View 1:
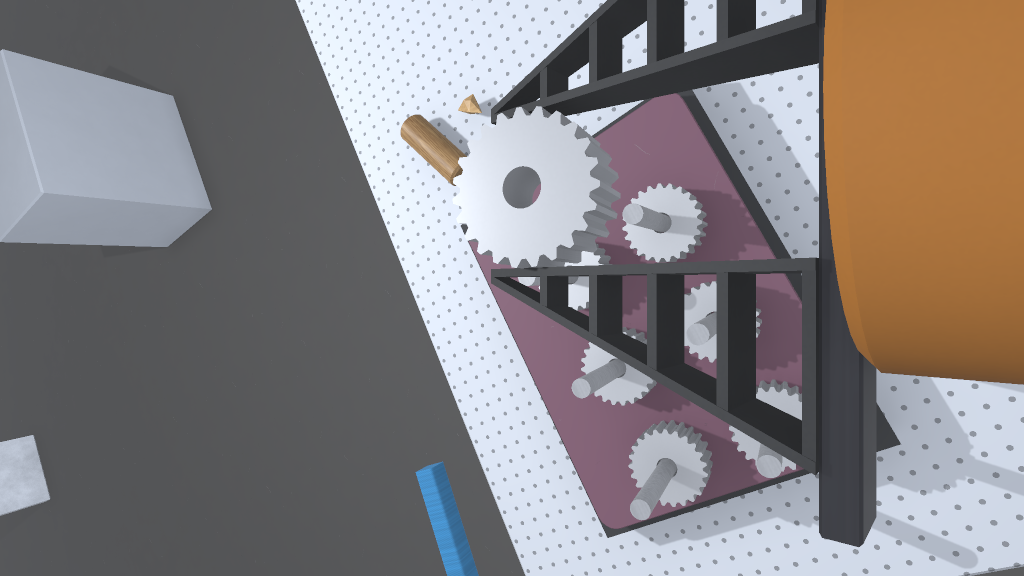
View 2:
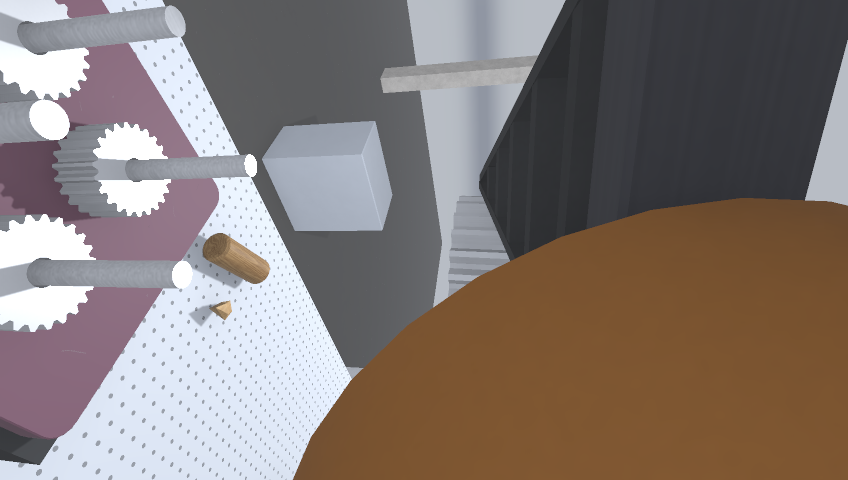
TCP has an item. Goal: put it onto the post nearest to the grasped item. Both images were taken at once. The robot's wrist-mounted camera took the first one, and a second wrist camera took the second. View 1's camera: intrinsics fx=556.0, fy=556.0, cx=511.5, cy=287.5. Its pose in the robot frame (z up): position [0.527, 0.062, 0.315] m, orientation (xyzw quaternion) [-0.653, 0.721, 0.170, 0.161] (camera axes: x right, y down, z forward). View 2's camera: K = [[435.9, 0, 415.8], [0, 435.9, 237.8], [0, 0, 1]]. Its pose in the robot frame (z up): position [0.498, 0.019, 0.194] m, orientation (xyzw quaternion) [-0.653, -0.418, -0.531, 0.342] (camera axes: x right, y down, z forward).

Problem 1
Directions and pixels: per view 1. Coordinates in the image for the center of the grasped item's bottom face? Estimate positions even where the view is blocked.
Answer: (549, 198)
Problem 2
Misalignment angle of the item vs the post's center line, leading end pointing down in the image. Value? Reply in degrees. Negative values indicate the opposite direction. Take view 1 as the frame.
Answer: 2.4
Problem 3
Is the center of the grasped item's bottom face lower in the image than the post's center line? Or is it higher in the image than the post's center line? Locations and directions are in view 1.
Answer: lower
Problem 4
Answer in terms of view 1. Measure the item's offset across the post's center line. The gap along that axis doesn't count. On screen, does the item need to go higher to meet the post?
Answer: Yes
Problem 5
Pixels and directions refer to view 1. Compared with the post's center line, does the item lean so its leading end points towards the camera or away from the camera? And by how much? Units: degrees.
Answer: away, 1.0°
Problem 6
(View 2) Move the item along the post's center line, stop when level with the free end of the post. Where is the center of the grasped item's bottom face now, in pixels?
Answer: (180, 265)
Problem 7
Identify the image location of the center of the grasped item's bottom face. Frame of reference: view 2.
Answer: (458, 268)
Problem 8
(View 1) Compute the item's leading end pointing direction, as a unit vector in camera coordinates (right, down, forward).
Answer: [0.43, 0.00, 0.90]
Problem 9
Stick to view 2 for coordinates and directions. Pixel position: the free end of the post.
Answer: (182, 274)
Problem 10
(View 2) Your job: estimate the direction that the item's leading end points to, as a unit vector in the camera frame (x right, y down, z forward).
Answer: [-0.98, -0.04, 0.22]
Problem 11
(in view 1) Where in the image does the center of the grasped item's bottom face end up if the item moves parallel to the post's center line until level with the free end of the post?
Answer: (632, 221)
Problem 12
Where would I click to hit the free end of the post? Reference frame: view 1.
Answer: (632, 213)
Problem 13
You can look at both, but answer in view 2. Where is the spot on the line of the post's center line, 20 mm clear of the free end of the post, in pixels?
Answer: (244, 275)
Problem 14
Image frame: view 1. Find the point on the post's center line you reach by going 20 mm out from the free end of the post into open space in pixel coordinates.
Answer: (618, 209)
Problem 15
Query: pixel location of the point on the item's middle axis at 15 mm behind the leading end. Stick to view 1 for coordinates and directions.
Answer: (526, 189)
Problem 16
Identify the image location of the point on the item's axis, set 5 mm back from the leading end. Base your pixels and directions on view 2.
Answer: (478, 269)
